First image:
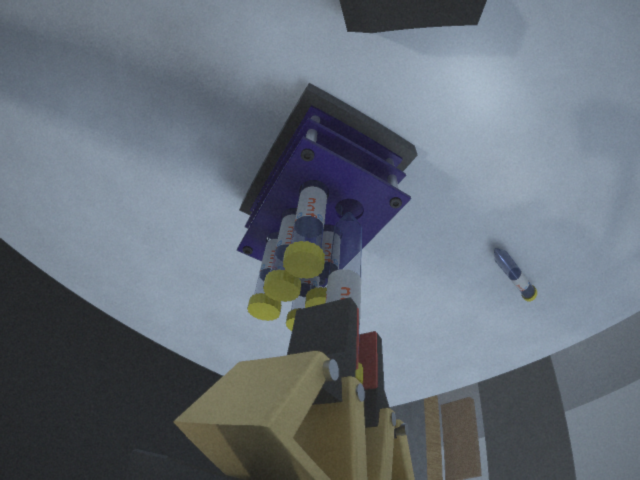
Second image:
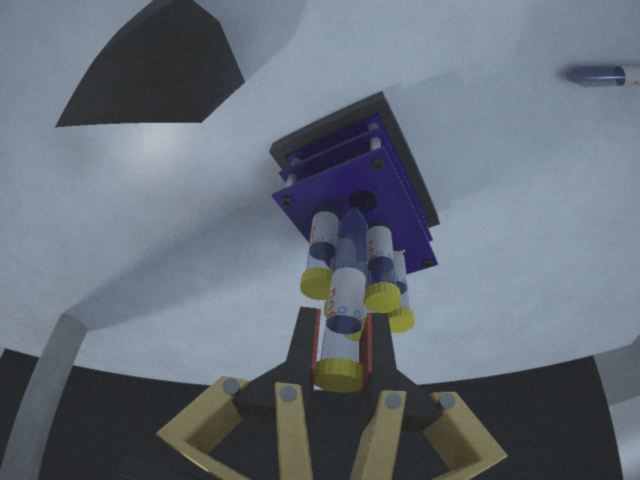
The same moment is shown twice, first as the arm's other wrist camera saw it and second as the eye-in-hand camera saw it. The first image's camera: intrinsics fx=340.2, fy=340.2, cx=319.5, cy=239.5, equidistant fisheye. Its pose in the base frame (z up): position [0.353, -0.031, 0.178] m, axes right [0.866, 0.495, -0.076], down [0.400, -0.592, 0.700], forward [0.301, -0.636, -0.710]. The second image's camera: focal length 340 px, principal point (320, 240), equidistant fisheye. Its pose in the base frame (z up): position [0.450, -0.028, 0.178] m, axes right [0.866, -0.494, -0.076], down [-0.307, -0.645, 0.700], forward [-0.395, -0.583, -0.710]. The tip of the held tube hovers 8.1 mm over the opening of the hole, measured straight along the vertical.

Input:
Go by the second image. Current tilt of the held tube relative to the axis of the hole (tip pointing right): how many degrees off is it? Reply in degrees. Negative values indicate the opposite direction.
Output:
+3
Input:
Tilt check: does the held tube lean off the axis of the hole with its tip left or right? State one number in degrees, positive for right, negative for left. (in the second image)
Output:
+3
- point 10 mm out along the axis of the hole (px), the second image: (362, 215)
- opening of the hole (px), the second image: (362, 202)
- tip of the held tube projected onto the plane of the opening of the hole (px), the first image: (349, 203)
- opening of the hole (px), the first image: (349, 210)
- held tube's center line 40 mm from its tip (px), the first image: (344, 280)
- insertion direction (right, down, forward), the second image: [0.08, -0.70, 0.71]
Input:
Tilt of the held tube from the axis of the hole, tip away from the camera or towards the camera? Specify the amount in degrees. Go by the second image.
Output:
0 degrees
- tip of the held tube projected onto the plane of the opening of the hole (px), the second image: (354, 198)
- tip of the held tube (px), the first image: (348, 214)
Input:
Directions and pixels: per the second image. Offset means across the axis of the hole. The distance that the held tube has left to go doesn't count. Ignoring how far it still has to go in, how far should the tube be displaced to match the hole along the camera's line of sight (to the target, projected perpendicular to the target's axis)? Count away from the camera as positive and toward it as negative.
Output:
+2 mm
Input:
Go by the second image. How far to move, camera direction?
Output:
2 mm away from the camera.
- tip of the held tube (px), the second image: (354, 209)
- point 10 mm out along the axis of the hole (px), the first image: (349, 223)
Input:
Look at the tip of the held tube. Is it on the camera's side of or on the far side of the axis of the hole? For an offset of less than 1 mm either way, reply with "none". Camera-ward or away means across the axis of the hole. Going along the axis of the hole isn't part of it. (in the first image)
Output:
camera's side
